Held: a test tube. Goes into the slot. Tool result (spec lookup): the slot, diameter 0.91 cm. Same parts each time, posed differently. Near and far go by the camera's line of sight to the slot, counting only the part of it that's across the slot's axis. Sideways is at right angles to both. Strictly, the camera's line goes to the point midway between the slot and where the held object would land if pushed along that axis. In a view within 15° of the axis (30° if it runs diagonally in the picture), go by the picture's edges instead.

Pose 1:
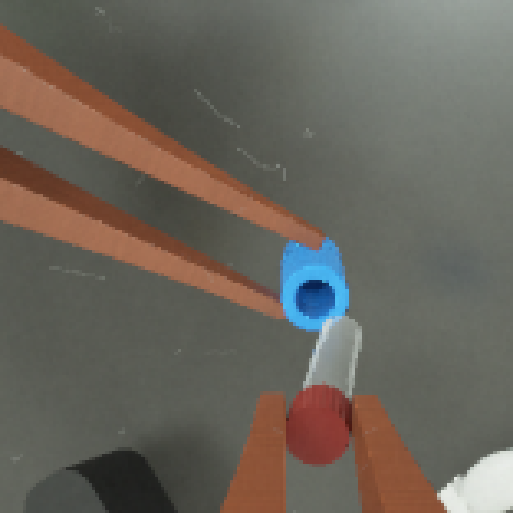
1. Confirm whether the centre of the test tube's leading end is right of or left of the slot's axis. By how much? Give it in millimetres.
right, 4.4 mm
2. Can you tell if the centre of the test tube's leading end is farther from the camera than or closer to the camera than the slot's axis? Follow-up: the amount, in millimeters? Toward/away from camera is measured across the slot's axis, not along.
farther, 2.8 mm
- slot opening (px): (315,299)
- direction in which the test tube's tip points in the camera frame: [0.13, -0.38, 0.92]

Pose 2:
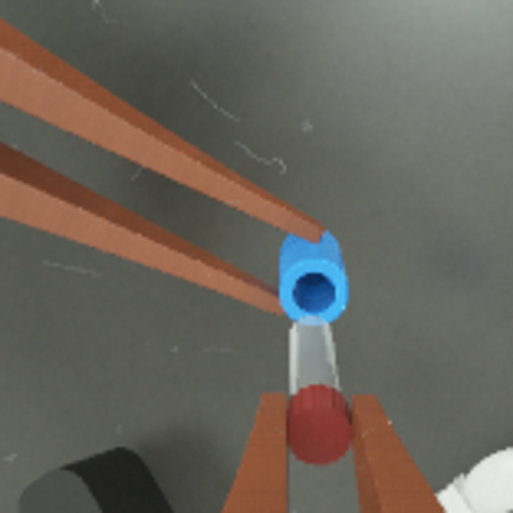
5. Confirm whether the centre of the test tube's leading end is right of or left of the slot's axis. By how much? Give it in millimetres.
left, 1.5 mm
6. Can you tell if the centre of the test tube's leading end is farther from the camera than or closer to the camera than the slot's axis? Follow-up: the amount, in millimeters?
farther, 4.8 mm
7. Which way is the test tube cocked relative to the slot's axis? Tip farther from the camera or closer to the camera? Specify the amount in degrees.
0°
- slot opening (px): (314,293)
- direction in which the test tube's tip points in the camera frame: [-0.01, -0.38, 0.93]

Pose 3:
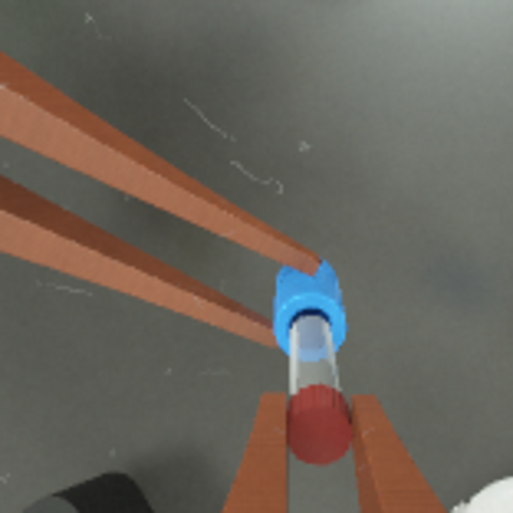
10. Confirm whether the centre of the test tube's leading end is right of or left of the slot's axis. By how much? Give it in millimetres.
0.0 mm
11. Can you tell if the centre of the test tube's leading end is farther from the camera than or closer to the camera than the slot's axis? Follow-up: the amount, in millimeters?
0.0 mm
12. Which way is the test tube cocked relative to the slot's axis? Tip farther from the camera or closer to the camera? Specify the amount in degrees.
0°
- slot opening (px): (310,328)
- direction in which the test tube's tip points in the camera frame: [-0.01, -0.38, 0.93]

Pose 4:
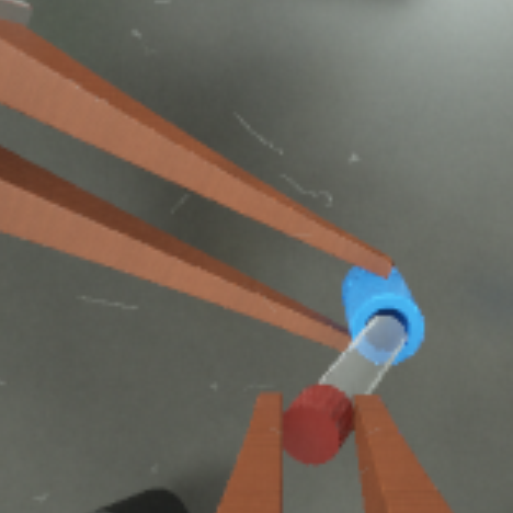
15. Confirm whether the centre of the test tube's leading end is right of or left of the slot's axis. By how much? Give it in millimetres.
left, 0.4 mm
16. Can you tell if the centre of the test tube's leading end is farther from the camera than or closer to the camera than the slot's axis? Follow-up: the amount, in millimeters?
closer, 0.1 mm
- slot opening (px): (387,330)
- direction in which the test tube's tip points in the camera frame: [0.34, -0.37, 0.86]
